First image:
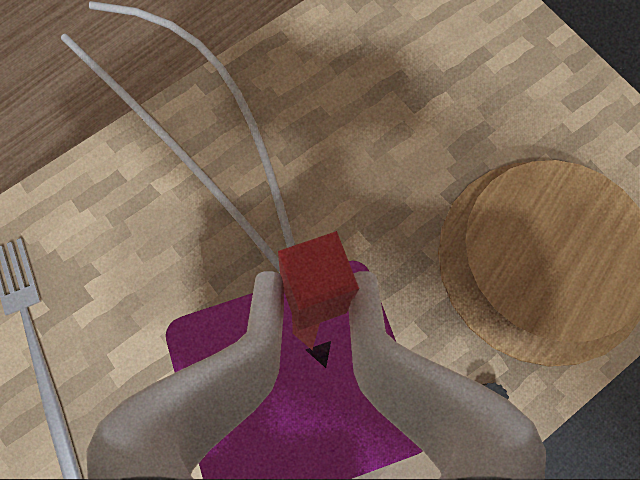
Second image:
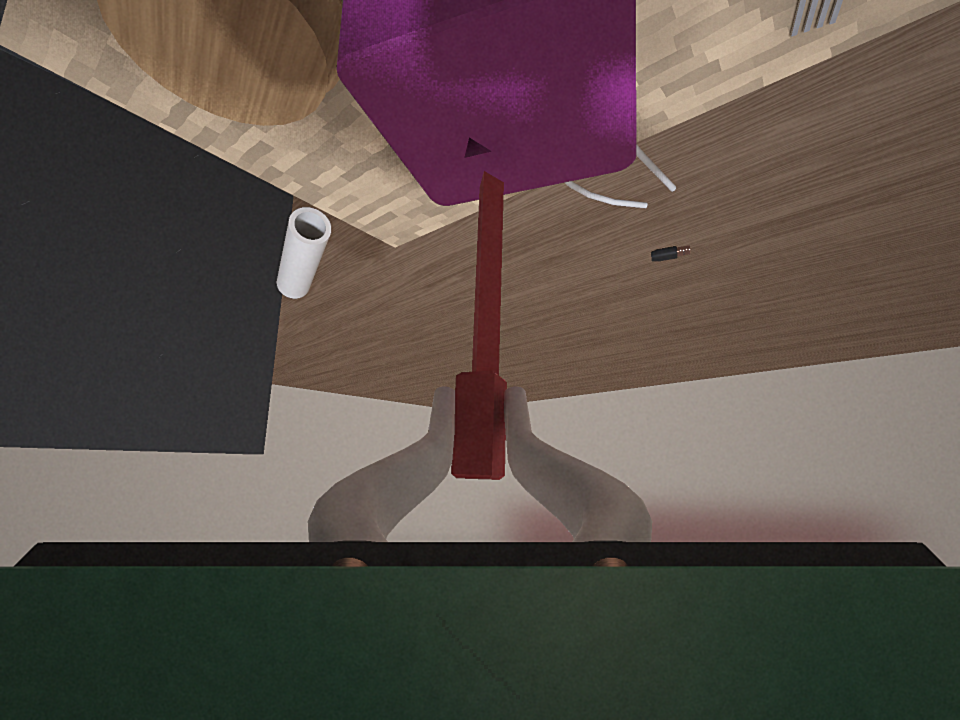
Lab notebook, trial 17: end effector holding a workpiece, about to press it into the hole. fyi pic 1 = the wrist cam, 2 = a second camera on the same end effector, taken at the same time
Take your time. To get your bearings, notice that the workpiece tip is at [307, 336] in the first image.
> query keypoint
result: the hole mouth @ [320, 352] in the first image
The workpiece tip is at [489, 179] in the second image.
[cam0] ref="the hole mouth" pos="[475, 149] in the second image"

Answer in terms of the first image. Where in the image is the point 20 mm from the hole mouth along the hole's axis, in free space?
[321, 344]
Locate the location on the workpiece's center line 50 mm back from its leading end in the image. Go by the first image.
[312, 305]
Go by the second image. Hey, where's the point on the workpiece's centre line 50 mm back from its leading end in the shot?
[483, 348]
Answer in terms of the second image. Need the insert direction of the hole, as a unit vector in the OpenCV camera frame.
[0.00, -0.97, 0.25]
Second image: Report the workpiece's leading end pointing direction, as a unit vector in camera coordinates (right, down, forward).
[0.04, -0.97, 0.25]
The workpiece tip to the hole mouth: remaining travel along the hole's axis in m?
0.0069 m
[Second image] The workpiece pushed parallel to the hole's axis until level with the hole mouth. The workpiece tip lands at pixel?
[489, 158]
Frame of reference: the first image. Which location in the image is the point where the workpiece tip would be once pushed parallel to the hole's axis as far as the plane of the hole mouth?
[307, 339]
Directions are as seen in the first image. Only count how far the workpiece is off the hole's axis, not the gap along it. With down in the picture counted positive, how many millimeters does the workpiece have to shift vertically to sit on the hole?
4.0 mm
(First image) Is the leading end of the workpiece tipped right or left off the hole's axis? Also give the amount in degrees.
Left, 2 degrees
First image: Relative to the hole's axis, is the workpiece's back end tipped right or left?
Right
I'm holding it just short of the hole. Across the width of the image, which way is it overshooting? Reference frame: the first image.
To the left.
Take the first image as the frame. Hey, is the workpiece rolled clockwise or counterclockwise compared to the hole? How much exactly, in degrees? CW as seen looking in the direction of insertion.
Counterclockwise, 1 degree
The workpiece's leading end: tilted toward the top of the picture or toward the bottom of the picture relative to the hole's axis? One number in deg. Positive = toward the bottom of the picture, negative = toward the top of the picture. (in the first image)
-1
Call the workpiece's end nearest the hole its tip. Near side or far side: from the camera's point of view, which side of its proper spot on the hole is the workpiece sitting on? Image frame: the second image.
Far side
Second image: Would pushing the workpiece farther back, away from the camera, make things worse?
Yes
